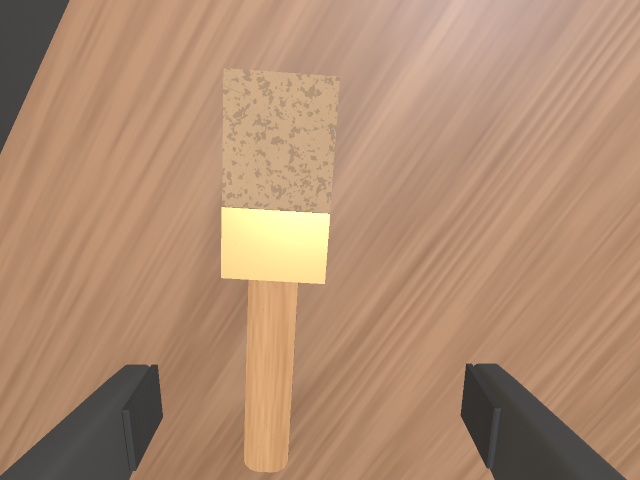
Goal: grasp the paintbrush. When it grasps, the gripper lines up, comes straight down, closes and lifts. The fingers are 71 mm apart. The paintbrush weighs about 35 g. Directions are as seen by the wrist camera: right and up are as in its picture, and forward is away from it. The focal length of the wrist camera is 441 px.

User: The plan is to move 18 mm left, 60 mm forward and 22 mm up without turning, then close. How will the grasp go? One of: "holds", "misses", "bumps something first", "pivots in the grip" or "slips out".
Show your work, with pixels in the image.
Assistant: Open fingertips: (170, 274) and (361, 274)
Their height above the table: 8 mm
Way in: clear.
The fingers overlap it by 5 mm from their tips.
Width at the pads: 37 mm
Once gripped, the pads press on it head-on.
Weight: about 35 g
Center of mass: (275, 264), 2 mm horizontally from the middle of where it's gripped
The pads can hold that.
Answer: holds

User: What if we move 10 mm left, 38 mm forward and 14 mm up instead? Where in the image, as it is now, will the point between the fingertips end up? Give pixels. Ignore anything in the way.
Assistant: (282, 306)

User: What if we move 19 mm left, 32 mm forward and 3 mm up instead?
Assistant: (251, 346)
